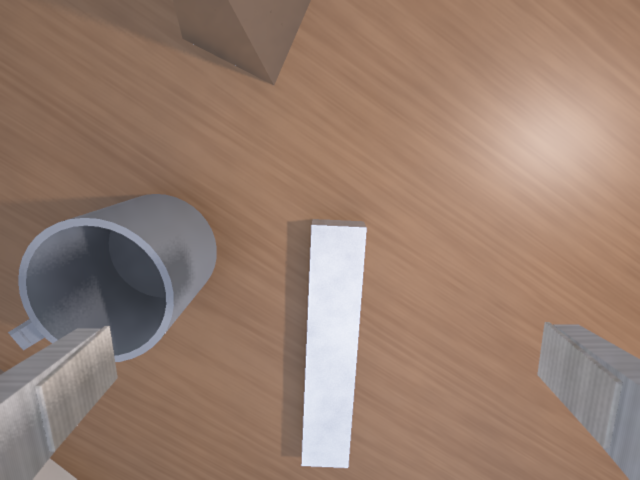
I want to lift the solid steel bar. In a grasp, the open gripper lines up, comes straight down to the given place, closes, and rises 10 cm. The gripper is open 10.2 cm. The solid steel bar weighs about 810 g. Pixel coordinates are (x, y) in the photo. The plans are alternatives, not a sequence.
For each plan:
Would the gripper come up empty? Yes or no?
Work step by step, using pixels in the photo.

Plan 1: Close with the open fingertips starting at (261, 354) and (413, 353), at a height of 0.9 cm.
Way in: clear.
The fingers overlap it by 0.9 cm from their tips.
Width at the pads: 3.3 cm
Once gripped, the pads press on it head-on.
Weight: about 810 g
Center of mass: (331, 349), 0.4 cm horizontally from the middle of where it's gripped
The pads can hold that.
Answer: No

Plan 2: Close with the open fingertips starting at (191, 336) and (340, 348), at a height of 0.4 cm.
Way in: a finger hits the solid steel bar at (342, 350).
Answer: Yes

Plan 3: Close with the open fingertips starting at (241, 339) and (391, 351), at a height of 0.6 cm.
Way in: clear.
The fingers overlap it by 1.2 cm from their tips.
Width at the pads: 3.2 cm
Once gripped, the pads press on it head-on.
Weight: about 810 g
Center of mass: (331, 349), 0.1 cm horizontally from the middle of where it's gripped
The pads can hold that.
Answer: No

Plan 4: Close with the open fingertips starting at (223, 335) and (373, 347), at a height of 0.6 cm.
Way in: clear.
The fingers overlap it by 1.3 cm from their tips.
Width at the pads: 3.2 cm
Once gripped, the pads press on it head-on.
Weight: about 810 g
Center of mass: (331, 349), 0.2 cm horizontally from the middle of where it's gripped
The pads can hold that.
Answer: No
